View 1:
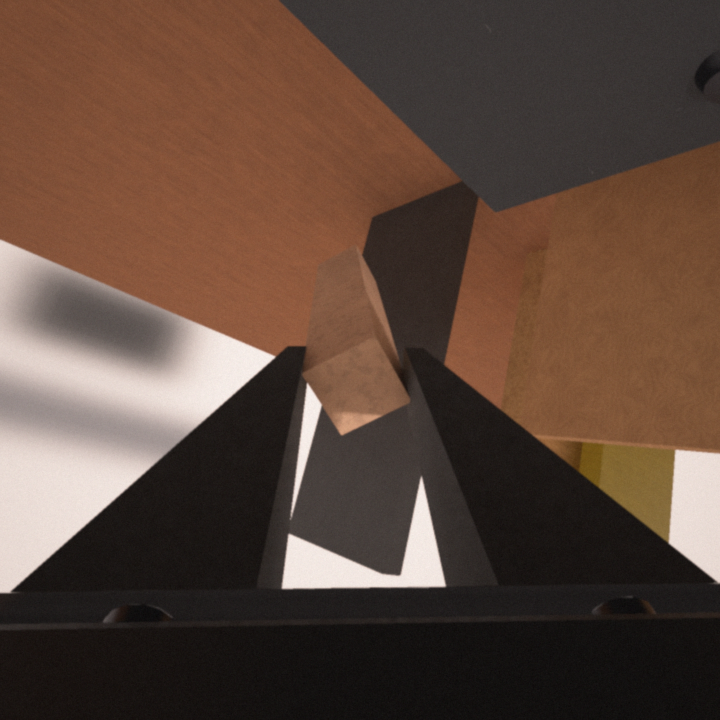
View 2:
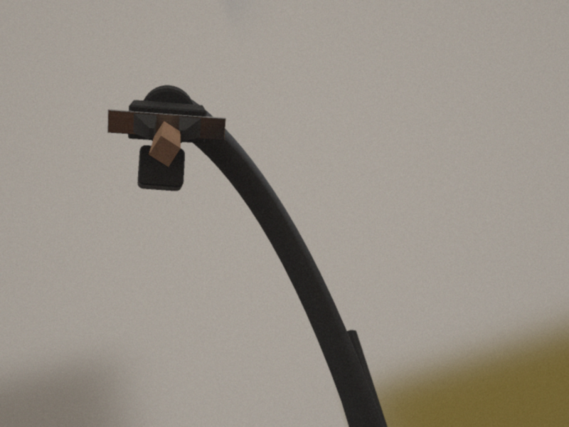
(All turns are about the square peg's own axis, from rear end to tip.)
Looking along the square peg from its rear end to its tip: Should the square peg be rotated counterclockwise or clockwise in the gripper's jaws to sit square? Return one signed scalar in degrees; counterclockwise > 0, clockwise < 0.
-30
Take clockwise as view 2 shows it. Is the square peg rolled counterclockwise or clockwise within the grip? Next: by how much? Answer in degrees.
30° clockwise
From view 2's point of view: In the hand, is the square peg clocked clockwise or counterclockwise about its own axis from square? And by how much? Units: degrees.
30° clockwise
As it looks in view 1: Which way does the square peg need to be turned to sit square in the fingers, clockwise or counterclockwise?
clockwise
